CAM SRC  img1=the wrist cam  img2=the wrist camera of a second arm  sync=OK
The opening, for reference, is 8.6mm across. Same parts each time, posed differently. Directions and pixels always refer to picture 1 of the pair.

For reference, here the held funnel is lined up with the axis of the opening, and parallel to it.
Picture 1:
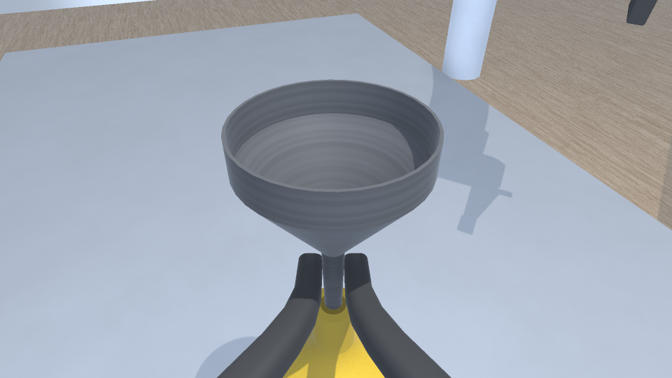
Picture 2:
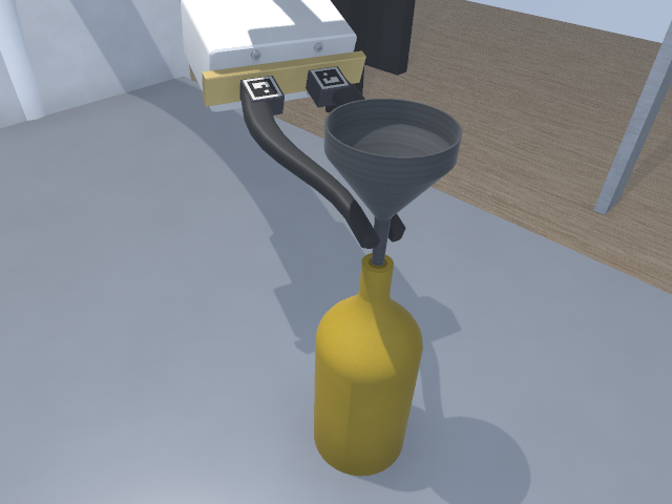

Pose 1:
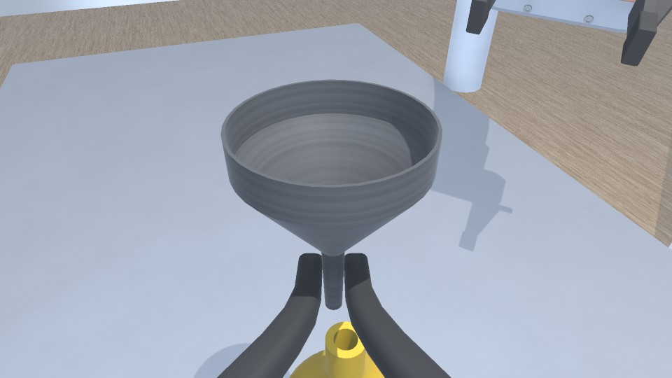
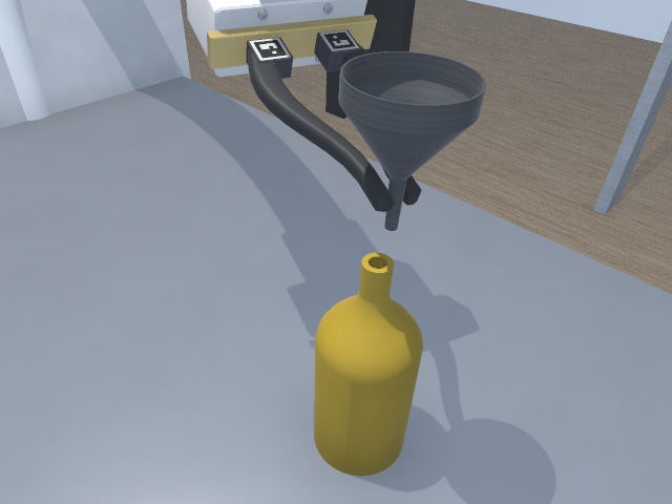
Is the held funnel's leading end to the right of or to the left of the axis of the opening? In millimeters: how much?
4.2 mm left
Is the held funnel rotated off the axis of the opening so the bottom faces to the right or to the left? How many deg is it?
0°
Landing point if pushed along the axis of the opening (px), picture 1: [333, 337]

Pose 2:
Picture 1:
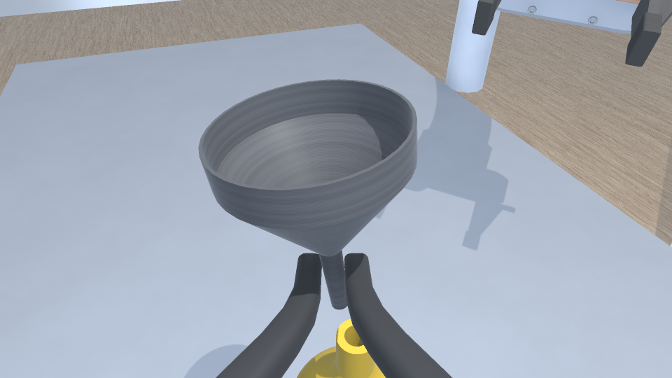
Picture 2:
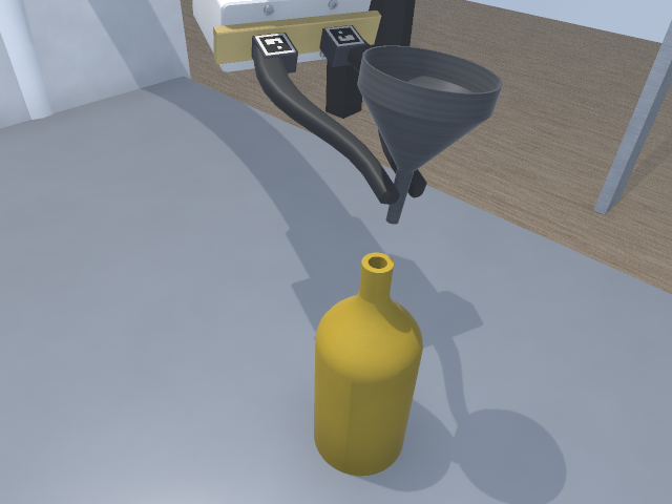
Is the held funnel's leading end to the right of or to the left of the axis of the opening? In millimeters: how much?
5.9 mm left
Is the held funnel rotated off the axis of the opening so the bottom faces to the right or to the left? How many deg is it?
7° right
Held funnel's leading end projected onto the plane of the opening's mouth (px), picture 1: [339, 339]

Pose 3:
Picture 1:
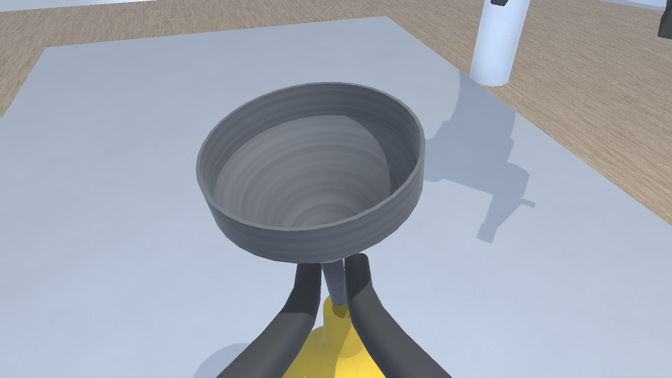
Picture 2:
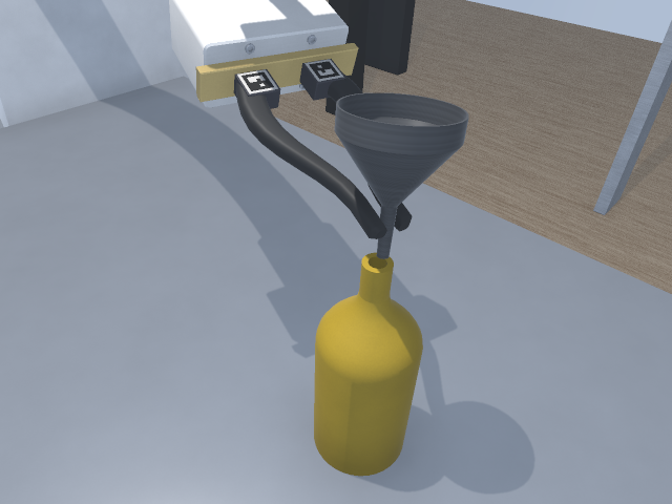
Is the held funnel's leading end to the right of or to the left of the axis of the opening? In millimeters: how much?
1.9 mm left
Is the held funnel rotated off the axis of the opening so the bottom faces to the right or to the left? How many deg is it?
6° right
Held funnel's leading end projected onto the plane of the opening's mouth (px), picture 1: [339, 305]

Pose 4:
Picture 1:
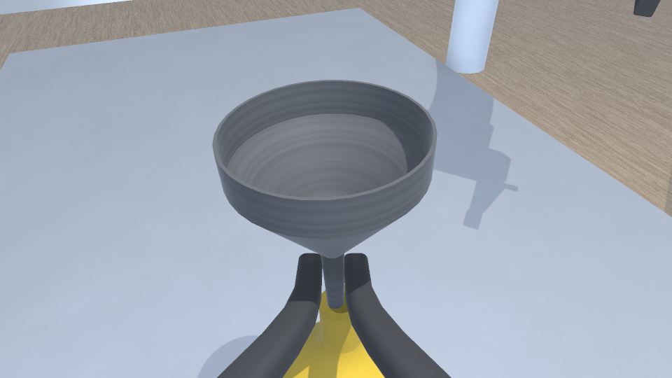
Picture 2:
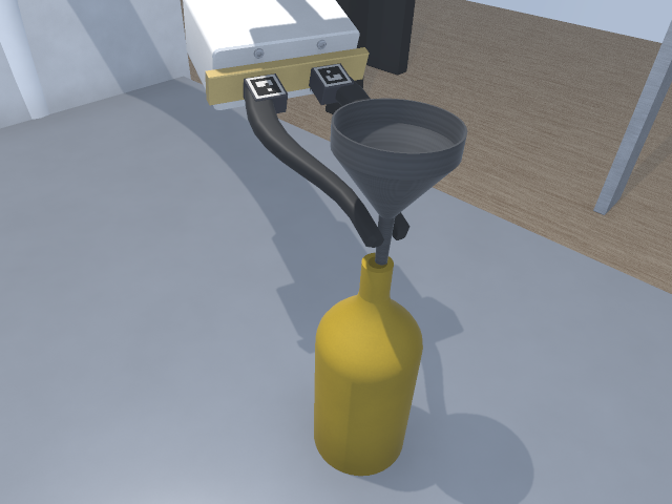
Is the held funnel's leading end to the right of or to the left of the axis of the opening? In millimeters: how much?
1.7 mm left
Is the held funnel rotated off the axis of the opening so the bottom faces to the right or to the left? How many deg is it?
1° right
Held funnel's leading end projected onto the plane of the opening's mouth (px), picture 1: [335, 302]

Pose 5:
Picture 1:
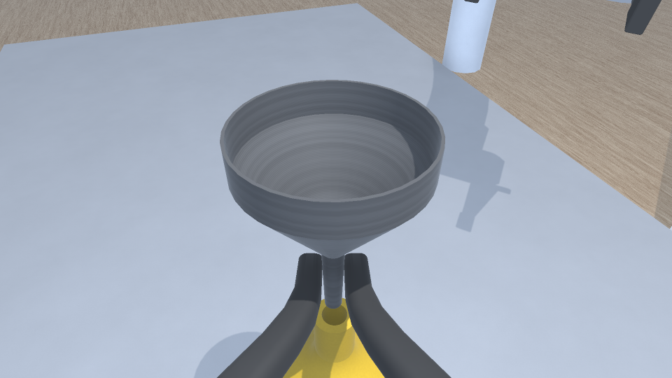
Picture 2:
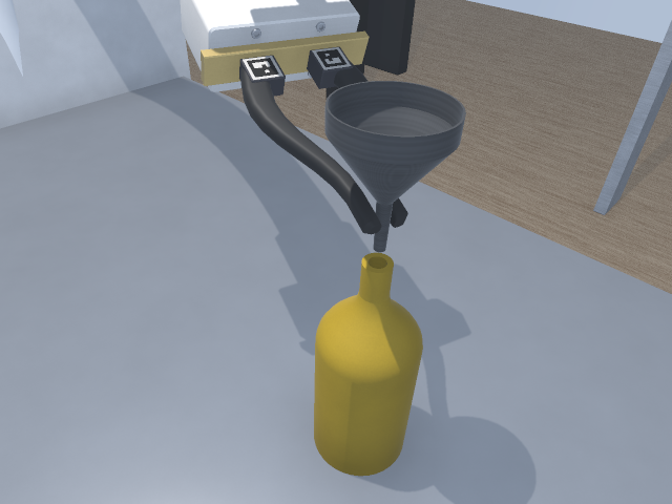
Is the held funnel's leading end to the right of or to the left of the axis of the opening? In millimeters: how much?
0.4 mm left
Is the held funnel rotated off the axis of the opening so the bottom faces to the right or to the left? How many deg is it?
0°
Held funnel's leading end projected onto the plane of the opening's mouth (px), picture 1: [333, 315]
